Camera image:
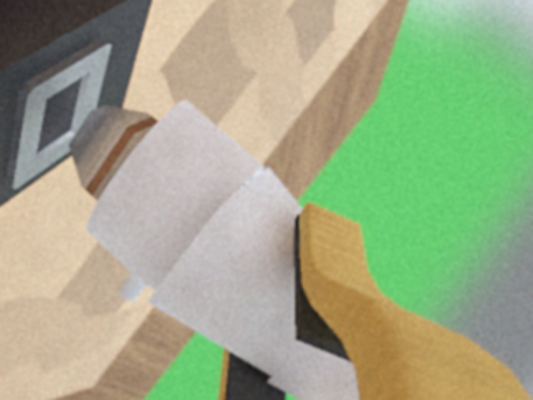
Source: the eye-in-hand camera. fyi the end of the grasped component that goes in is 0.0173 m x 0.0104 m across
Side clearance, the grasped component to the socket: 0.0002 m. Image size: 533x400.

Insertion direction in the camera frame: [-0.80, -0.58, 0.17]
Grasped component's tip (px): [87, 124]
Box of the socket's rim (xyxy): [38, 76, 86, 157]
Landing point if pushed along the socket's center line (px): [61, 105]
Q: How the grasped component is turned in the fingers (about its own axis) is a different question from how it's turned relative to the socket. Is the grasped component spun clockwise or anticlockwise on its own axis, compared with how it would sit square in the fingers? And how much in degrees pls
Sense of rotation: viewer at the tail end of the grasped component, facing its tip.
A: 0 degrees
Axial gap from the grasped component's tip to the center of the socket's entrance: 7 mm
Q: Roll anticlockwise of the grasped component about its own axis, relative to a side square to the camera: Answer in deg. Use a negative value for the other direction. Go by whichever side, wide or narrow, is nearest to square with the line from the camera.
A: 31
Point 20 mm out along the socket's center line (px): [134, 172]
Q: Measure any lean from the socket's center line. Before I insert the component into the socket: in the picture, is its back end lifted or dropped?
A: Dropped
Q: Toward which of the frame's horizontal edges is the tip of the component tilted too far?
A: Toward the top edge
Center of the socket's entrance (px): [61, 117]
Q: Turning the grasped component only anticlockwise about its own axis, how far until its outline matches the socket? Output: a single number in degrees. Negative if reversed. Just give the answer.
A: 22
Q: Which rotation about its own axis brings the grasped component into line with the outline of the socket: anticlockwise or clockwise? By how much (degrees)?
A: Anticlockwise, 22 degrees
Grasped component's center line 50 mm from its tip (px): [271, 286]
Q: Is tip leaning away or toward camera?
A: toward
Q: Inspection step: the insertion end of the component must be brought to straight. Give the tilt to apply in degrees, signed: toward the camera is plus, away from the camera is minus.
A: -5°
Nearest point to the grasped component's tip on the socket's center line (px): [87, 136]
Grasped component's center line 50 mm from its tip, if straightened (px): [281, 272]
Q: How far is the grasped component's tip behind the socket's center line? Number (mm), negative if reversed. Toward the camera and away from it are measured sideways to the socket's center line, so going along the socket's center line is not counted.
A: -4
